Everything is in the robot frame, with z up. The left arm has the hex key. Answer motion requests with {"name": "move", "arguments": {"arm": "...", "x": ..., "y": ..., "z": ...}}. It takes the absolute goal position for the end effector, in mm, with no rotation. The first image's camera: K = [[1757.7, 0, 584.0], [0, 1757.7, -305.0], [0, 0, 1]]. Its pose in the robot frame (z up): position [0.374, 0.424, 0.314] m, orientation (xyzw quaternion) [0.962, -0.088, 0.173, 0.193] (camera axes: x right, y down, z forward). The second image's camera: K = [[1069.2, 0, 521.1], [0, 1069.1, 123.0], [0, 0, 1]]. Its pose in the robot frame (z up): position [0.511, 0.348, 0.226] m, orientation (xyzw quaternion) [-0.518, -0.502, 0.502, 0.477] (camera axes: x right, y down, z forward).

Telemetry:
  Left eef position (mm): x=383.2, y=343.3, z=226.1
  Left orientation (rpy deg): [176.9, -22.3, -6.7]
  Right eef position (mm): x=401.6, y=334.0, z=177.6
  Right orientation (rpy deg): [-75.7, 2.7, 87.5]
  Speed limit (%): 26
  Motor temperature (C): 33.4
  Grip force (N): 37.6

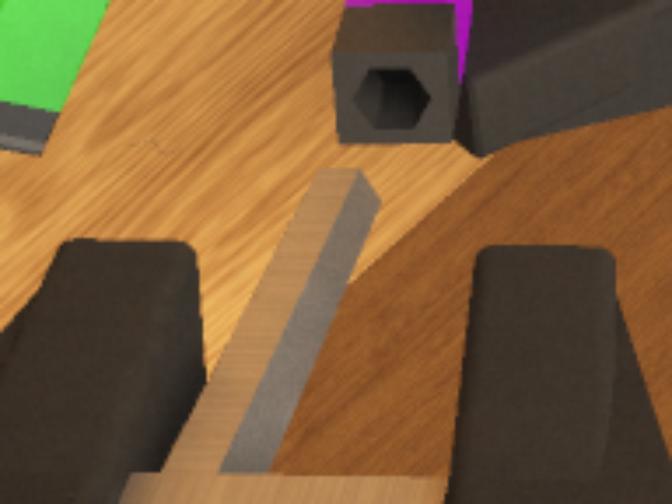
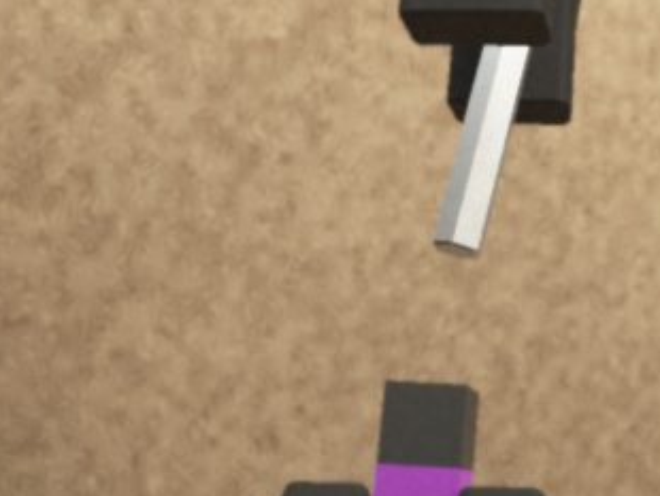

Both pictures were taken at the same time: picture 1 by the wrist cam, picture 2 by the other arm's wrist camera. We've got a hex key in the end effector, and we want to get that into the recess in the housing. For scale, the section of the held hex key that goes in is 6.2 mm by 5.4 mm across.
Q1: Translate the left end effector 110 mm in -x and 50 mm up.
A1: {"name": "move", "arguments": {"arm": "left", "x": 273.2, "y": 343.3, "z": 276.1}}
